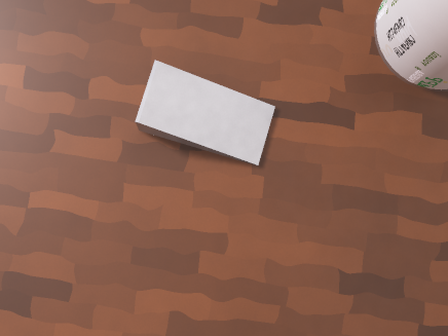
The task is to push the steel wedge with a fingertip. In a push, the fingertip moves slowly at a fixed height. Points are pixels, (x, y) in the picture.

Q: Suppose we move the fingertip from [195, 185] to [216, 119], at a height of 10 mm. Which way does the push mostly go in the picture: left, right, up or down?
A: up

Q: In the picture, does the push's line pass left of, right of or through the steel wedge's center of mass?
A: Right of it

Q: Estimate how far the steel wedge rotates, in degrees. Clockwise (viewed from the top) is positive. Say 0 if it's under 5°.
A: -34
